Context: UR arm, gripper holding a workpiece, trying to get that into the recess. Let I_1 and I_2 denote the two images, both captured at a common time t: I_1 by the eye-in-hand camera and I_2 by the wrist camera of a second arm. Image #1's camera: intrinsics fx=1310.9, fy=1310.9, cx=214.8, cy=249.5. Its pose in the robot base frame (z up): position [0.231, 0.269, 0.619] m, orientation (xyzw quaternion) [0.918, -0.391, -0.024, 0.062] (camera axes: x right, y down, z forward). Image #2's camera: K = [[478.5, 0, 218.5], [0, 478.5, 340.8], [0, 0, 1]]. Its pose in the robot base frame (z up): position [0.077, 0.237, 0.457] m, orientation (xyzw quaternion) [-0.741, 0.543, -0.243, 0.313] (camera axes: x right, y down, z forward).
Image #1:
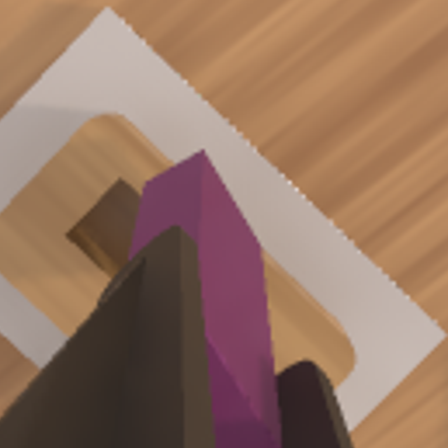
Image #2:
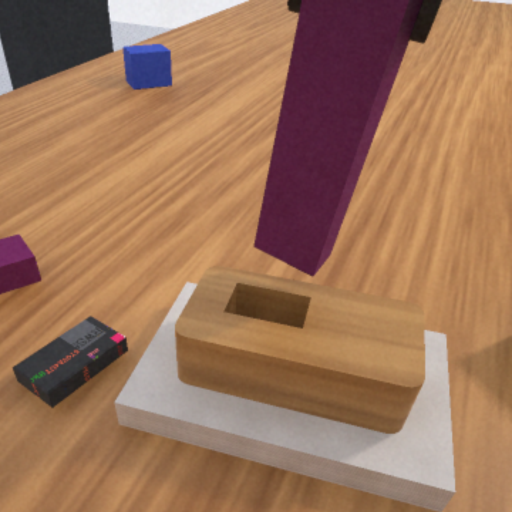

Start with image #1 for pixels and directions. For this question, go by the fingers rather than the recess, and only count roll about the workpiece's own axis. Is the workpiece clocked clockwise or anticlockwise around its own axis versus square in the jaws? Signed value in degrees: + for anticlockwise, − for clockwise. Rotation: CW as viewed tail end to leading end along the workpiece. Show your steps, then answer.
Across its leading end, its midline runs from (174, 229) to (232, 197)
Square in the fingers, that would run from (178, 235) to (228, 191)
So it's rolled about 13° clockwise
=> -13
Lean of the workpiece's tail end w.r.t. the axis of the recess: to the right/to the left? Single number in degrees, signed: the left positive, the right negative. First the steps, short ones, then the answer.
Leading end at (203, 213)
30 mm back along its center line: (201, 262)
If it were straight, that would be at (202, 232)
The difference has a component of 0.7 px to the left
At about 5.98 px/mm, that's 0.7 / 5.98 = 0.1 mm
Its tail end leans asin(0.1 / 30) = 0° that way
=> 0
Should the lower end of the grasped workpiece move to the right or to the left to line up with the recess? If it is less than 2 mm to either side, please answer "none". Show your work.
Leading end at (203, 213), recess at (138, 249)
Gap along the axis ≈ 11.2 mm
Pushed straight in, it lands at (203, 207)
Its miss has a component of 64.8 px to the right
Scale that way ≈ 5.04 px/mm
Offset = 64.8 / 5.04 = 12.9 mm
=> left
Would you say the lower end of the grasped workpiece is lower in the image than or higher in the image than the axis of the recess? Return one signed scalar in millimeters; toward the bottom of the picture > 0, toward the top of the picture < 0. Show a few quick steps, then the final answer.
Leading end at (203, 213), recess at (138, 249)
Gap along the axis ≈ 11.2 mm
Pushed straight in, it lands at (203, 207)
Its miss has a component of 42.2 px toward the top of the picture
Scale that way ≈ 5.01 px/mm
Offset = 42.2 / 5.01 = 8.4 mm
=> -8.4
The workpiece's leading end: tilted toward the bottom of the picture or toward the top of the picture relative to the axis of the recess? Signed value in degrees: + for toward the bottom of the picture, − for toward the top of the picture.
-10
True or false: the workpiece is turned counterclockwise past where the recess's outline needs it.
False
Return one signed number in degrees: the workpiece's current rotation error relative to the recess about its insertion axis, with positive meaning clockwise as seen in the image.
16
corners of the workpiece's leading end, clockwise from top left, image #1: (144, 182), (203, 148), (261, 244), (202, 276)
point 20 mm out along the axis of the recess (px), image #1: (133, 264)
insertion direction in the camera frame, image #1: [0.00, -0.13, 0.99]
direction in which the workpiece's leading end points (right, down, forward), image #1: [0.00, -0.30, 0.95]
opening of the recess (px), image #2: (268, 304)
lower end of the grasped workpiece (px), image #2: (291, 251)
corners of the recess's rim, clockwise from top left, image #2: (237, 282), (311, 297), (302, 328), (223, 311)
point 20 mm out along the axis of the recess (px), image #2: (274, 250)
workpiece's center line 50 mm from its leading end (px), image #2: (335, 95)
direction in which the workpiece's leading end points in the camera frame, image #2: [-0.09, 0.61, 0.79]
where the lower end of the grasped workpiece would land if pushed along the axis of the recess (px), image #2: (287, 280)
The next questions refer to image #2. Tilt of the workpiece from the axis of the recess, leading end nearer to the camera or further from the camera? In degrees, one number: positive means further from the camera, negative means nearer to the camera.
8
